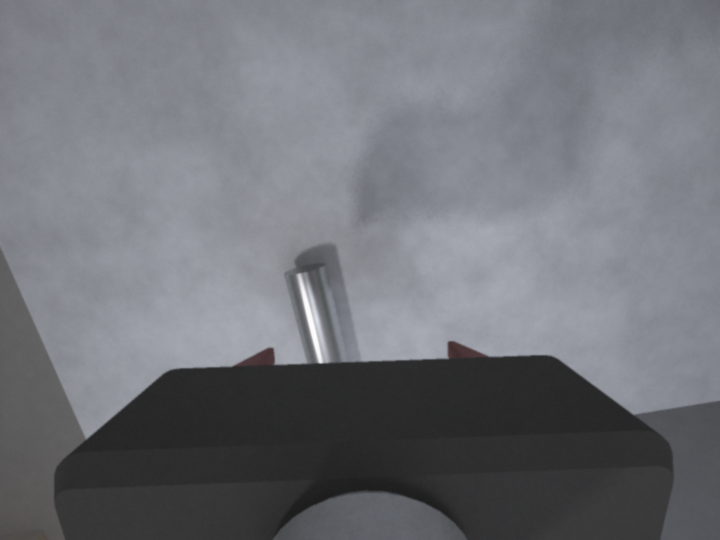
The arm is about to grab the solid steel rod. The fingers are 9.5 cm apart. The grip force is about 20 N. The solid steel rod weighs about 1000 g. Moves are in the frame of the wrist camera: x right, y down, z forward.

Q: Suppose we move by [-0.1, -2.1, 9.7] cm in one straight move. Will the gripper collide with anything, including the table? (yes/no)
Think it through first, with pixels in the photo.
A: Path of the gripper's tip: [361, 351] to [359, 297]
Height above the table: 11.8 cm to 1.8 cm
After 8.3 cm, a finger hits the solid steel rod at [301, 301].
Answer: yes
